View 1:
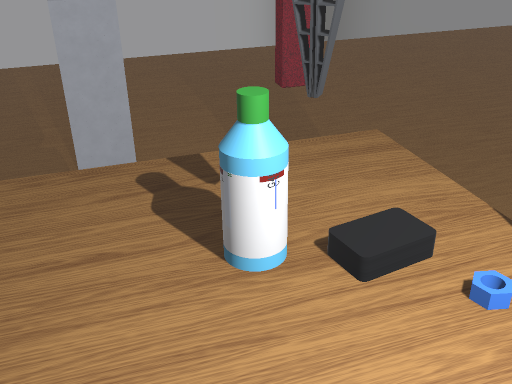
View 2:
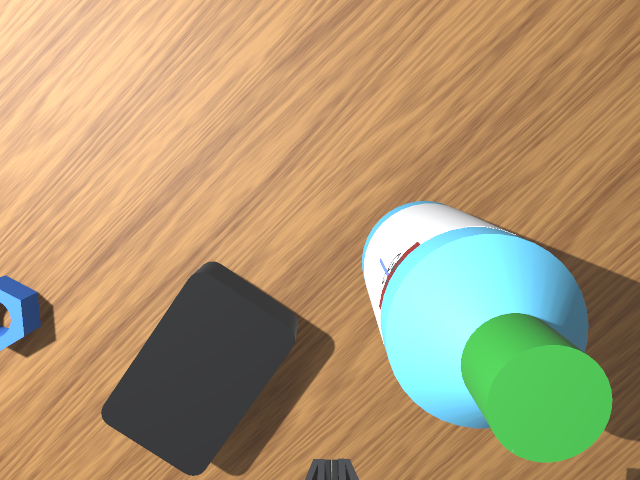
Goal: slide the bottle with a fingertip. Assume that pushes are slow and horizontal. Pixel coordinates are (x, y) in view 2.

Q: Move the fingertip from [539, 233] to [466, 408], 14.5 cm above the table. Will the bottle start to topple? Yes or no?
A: Yes
